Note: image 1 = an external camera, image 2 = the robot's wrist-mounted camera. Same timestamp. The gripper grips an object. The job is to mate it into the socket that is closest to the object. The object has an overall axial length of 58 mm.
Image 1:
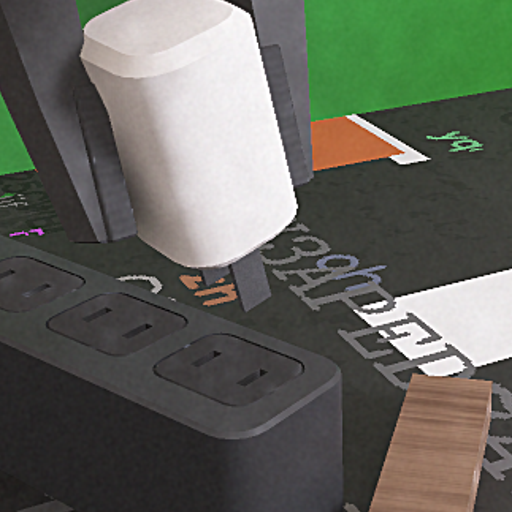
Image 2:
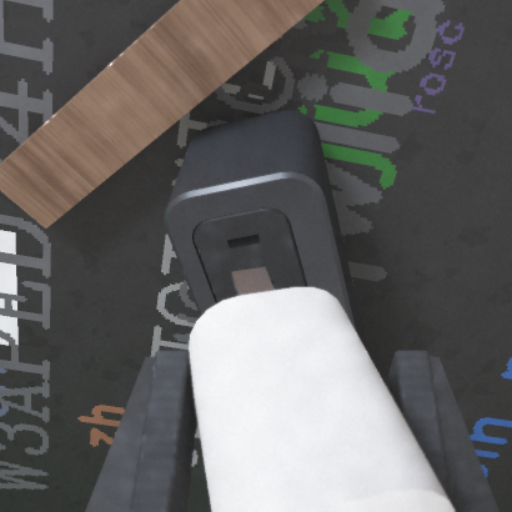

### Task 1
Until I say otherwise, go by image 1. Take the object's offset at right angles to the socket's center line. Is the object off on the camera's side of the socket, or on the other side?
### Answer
the camera's side

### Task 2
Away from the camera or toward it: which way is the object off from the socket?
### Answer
toward

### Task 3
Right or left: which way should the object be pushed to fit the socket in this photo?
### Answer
It should be pushed to the left.

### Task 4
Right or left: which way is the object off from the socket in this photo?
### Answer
It's off to the right.

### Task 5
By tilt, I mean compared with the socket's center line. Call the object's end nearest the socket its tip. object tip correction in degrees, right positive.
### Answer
-11

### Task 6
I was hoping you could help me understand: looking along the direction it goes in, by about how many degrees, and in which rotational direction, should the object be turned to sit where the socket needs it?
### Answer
13° counterclockwise

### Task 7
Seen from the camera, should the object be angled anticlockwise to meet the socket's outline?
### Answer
Yes

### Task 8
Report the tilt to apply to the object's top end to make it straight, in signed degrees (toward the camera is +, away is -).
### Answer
-10°

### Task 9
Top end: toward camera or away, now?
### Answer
toward

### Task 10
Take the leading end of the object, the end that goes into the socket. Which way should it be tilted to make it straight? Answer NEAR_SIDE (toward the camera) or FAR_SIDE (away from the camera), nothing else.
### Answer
NEAR_SIDE
